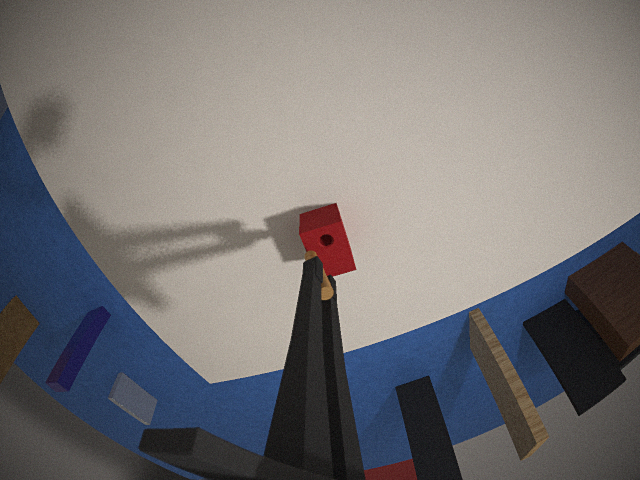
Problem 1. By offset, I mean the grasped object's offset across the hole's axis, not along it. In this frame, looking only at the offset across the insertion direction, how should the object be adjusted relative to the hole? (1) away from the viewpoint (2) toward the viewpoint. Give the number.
2

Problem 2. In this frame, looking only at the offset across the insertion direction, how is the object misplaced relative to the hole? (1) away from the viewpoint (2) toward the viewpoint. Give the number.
1

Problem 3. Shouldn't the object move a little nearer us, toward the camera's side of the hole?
Yes

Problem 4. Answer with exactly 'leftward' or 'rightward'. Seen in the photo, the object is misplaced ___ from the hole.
leftward

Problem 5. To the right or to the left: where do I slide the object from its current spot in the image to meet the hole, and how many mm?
To the right, 11.2 mm

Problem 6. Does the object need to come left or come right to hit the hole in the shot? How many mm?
Right, 11.2 mm

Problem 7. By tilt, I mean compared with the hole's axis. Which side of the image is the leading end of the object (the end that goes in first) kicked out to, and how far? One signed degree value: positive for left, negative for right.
10°

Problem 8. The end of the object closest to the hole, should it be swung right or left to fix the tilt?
It should be swung right.

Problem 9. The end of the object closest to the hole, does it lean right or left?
It leans left.

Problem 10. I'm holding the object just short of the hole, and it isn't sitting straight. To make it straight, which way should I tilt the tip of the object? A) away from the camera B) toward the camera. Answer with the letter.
B

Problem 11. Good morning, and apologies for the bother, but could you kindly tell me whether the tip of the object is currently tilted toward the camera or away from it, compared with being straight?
Away
